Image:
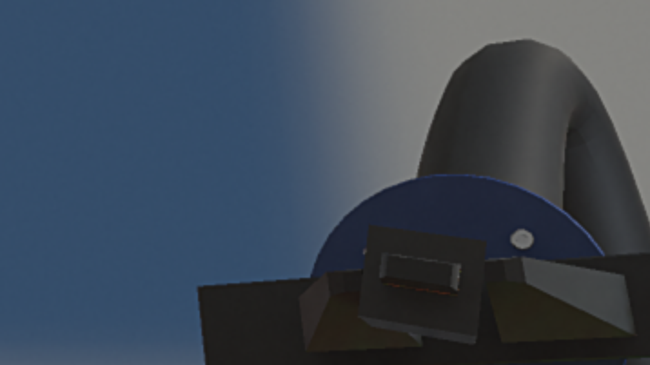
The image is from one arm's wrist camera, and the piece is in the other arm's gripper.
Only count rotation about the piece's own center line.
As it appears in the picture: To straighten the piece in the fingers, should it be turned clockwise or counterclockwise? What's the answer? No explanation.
counterclockwise
